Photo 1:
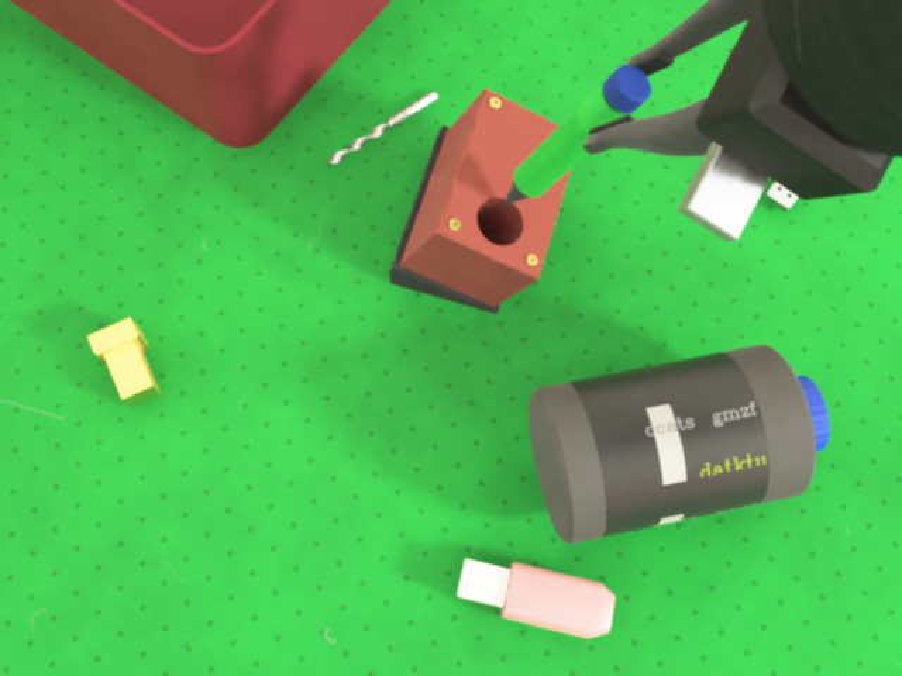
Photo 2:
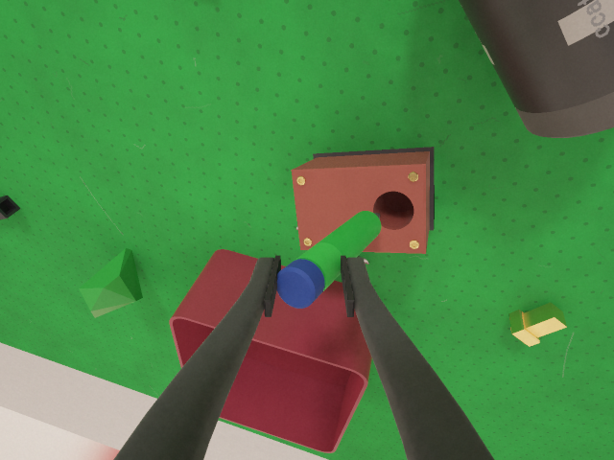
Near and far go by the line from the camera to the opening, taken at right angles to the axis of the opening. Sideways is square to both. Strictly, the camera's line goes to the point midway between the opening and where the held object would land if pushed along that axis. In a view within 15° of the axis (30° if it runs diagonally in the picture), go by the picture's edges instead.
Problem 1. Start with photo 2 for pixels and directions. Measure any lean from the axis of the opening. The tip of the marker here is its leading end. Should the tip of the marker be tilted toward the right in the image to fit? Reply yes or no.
no

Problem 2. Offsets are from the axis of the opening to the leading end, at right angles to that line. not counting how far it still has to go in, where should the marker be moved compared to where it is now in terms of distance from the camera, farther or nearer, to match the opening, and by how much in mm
nearer, 3.9 mm

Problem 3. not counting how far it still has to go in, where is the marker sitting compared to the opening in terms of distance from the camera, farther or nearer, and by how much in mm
farther, 3.9 mm

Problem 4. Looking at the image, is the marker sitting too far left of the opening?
Yes

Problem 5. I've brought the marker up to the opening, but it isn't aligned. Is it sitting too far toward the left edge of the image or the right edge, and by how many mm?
The left edge, 5.4 mm
